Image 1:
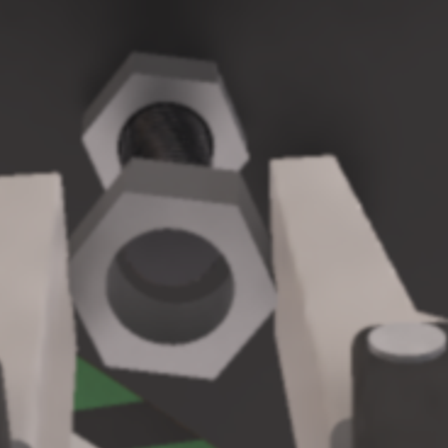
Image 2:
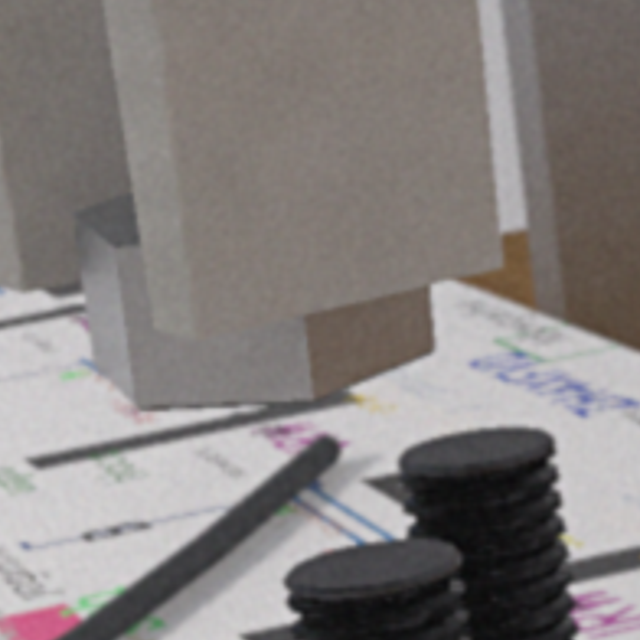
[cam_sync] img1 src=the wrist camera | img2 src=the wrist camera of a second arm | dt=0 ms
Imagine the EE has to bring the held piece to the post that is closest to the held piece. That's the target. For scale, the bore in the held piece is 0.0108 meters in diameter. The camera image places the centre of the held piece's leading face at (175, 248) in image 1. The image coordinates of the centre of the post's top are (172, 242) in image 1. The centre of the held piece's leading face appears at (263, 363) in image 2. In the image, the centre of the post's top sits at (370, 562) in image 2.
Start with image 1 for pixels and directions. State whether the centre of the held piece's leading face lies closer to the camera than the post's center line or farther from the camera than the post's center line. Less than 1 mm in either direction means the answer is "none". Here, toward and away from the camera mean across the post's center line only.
Closer
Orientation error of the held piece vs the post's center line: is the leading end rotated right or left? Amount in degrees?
5° right
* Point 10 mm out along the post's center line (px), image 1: (174, 285)
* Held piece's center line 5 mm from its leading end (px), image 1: (172, 270)
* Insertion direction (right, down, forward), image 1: [-0.02, -0.42, 0.91]
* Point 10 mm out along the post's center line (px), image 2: (344, 379)
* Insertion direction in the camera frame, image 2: [0.15, 0.92, 0.36]
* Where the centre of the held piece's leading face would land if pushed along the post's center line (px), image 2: (295, 581)
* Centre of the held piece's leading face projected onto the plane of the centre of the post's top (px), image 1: (171, 199)
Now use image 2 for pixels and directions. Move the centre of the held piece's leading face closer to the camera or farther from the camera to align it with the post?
Farther
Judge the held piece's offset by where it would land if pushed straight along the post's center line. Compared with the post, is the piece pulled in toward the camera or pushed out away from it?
Pulled in
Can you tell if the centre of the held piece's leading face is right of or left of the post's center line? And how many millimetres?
4.1 mm left
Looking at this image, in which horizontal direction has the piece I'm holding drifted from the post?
To the left.
